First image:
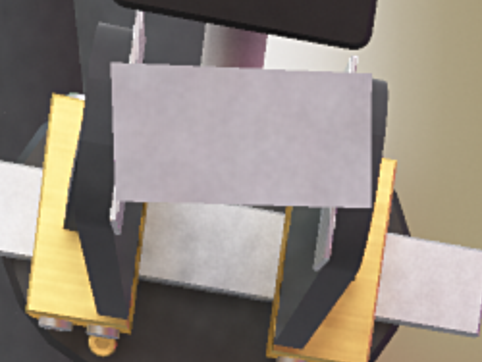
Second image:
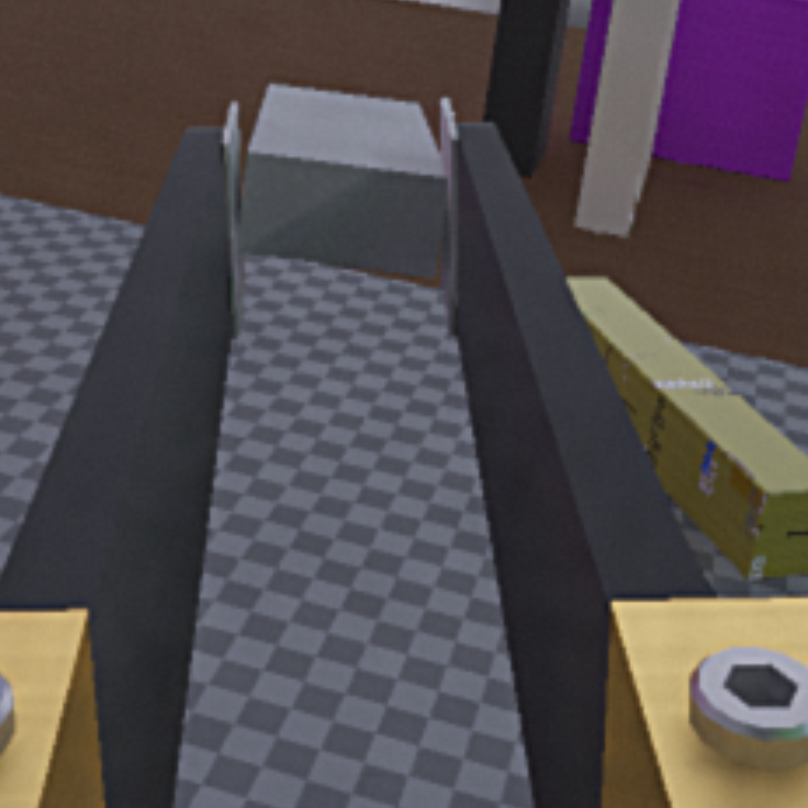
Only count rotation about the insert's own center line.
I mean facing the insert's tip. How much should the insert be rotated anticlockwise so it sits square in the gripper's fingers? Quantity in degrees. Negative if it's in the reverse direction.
-9
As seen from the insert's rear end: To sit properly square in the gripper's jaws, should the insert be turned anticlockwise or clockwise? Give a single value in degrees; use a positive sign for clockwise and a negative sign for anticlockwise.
-9
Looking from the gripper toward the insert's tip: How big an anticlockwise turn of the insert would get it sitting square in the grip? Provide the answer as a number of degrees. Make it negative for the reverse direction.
9
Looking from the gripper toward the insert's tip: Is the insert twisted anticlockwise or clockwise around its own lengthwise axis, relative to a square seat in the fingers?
Clockwise
